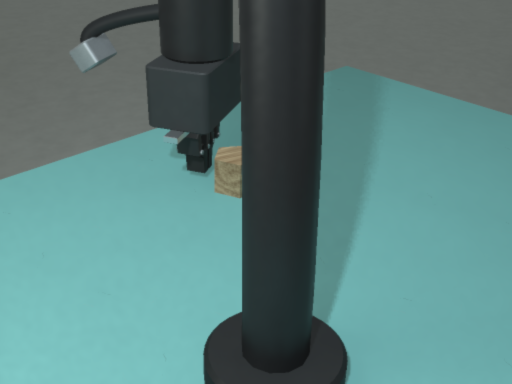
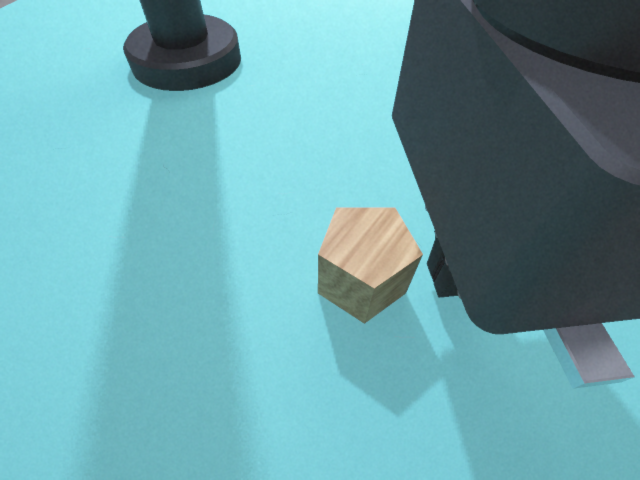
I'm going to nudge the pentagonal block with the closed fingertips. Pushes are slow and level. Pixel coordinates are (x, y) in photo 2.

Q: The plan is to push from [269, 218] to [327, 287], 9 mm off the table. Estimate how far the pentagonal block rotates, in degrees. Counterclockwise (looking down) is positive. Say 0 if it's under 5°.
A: 49
